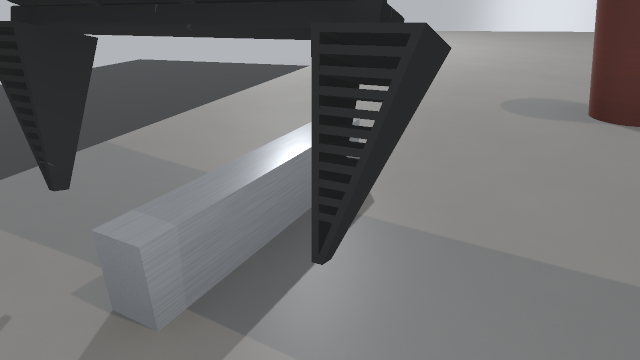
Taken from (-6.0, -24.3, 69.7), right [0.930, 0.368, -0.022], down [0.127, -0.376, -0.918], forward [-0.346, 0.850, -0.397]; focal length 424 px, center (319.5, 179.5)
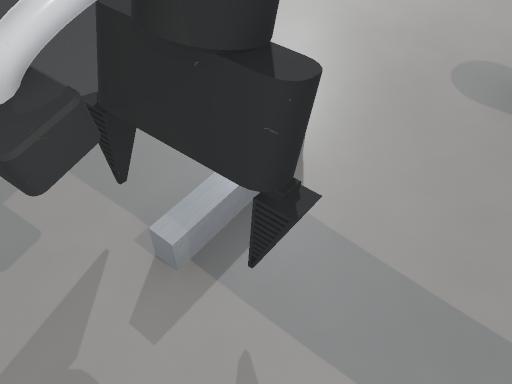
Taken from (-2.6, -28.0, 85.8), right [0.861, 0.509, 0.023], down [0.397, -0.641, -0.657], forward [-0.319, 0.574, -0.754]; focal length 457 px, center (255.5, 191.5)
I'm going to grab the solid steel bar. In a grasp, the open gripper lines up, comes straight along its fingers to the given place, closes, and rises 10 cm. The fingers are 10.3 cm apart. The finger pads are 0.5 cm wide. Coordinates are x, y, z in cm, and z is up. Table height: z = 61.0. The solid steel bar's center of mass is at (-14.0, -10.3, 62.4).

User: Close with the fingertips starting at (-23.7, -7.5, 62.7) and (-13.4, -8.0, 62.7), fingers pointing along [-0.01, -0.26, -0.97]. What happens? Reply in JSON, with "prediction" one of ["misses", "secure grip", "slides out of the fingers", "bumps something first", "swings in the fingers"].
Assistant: {"prediction": "bumps something first"}
